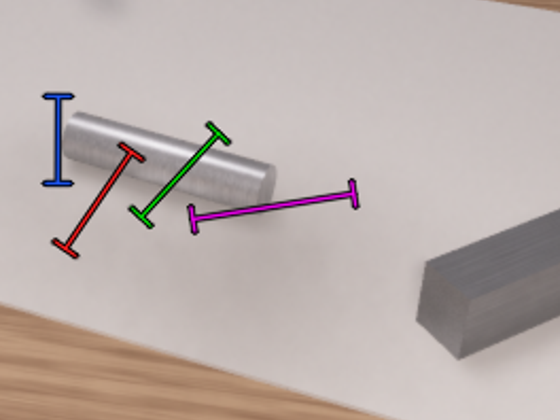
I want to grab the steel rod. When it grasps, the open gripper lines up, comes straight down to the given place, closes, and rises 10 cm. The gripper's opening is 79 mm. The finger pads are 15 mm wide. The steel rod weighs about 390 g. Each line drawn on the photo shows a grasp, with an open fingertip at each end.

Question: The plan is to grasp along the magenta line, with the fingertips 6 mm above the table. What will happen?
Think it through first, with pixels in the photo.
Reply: Open fingertips: [192, 219] and [353, 193]
Way in: clear.
The fingers overlap it by 18 mm from their tips.
They only catch its edge, so the first finger pushes it aside.
Answer: A finger catches its edge, and pushes it aside.
